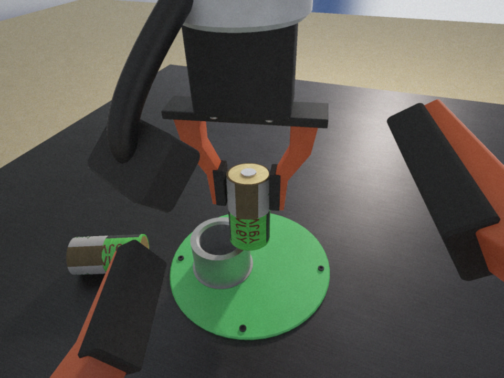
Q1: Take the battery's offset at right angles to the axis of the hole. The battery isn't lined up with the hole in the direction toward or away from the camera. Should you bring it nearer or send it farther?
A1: Farther

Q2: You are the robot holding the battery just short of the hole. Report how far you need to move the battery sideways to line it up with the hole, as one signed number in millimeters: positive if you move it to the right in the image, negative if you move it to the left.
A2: -24.7 mm

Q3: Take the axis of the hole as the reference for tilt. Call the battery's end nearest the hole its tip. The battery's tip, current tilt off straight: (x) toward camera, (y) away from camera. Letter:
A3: x

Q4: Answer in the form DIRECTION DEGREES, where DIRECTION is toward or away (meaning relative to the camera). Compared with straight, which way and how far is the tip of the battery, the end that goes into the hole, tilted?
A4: toward 5
